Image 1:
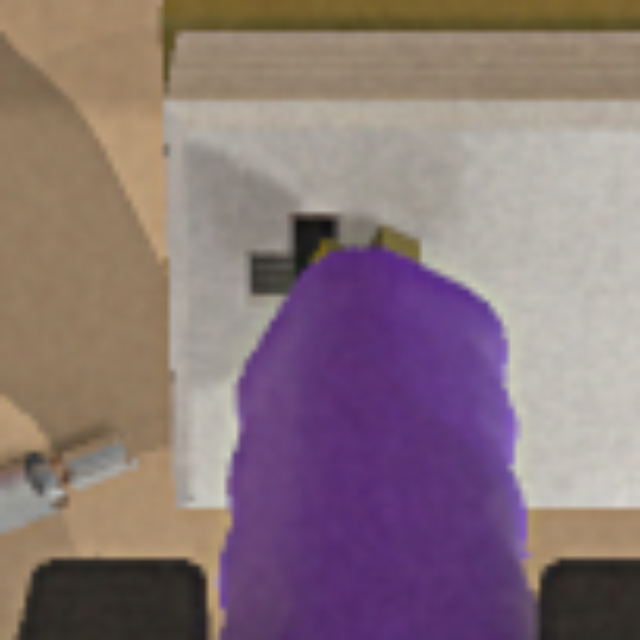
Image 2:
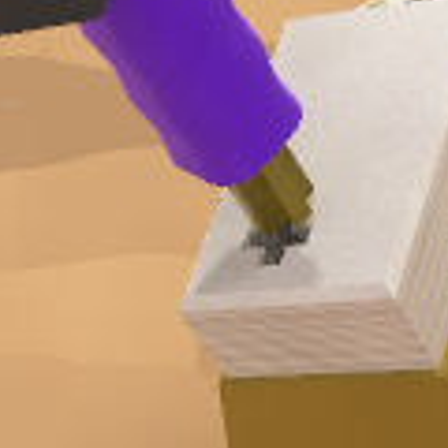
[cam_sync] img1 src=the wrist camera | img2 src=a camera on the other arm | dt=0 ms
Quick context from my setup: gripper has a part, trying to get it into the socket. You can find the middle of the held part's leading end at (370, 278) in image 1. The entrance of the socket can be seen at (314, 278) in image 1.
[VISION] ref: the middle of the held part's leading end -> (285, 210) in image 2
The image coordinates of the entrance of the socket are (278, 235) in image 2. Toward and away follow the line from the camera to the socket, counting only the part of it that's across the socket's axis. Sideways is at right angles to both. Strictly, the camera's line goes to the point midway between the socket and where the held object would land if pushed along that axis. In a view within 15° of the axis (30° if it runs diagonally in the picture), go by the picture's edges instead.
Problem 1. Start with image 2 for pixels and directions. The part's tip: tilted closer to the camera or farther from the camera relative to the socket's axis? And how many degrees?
farther, 0.2°

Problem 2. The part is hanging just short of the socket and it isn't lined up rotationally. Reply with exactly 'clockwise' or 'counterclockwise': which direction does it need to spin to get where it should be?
counterclockwise

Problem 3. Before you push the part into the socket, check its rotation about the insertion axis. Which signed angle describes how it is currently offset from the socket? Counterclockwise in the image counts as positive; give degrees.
-29.4°

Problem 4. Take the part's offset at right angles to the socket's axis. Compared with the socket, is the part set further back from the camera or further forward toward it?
Further back

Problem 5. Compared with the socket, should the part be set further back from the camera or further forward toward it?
Further forward

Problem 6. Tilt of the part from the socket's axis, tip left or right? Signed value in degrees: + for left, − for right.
0.5

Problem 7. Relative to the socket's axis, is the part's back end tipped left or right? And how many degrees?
right, 0.5°
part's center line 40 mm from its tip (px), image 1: (372, 589)
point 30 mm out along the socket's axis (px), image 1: (304, 491)
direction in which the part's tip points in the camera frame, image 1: [0.00, -0.33, 0.95]
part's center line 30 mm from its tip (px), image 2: (175, 40)
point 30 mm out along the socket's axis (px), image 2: (163, 67)
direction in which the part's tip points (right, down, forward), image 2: [0.42, 0.48, 0.77]
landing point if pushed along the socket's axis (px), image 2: (286, 211)
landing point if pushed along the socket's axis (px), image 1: (370, 277)

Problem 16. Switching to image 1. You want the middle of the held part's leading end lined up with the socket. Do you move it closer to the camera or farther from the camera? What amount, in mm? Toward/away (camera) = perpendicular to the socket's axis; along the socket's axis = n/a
farther, 0.1 mm
